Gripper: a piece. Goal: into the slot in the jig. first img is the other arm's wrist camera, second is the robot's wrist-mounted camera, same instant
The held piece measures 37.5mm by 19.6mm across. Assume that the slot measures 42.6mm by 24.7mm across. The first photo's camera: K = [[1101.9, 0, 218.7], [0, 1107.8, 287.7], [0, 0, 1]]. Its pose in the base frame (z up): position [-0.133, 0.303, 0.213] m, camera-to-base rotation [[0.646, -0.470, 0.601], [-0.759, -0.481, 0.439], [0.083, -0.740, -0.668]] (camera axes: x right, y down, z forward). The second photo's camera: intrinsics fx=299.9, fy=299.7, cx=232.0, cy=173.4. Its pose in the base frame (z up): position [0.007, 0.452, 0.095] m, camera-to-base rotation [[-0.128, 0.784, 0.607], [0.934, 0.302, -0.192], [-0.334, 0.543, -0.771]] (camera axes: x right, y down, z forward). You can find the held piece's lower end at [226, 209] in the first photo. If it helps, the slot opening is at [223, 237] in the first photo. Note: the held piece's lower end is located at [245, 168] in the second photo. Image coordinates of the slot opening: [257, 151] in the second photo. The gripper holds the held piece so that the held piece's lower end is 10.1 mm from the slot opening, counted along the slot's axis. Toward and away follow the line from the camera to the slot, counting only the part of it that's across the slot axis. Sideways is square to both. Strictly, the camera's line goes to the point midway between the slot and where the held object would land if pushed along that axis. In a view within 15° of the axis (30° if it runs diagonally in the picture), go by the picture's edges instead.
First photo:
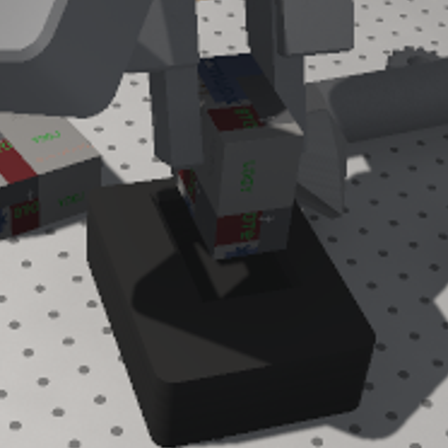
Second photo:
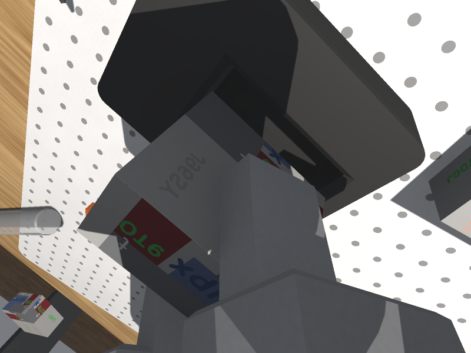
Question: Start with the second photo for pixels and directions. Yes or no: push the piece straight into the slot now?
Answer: Yes. It's lined up and straight, so push it straight in.

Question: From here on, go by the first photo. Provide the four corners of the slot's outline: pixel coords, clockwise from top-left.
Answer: [157, 196], [240, 185], [293, 282], [203, 296]

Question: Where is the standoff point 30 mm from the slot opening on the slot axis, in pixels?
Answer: [233, 145]

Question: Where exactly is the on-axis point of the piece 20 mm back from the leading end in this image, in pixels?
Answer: [233, 146]

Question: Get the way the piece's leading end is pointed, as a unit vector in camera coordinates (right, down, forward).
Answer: [-0.08, 0.74, 0.67]

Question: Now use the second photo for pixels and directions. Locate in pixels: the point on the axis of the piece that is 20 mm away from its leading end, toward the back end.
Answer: [216, 219]

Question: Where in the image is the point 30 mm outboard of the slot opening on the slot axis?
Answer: [217, 221]

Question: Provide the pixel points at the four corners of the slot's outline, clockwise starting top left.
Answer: [227, 65], [343, 178], [280, 217], [179, 126]

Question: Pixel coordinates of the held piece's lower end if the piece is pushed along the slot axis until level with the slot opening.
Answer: [256, 149]

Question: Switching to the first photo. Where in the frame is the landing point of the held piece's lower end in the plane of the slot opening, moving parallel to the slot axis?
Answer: [223, 238]
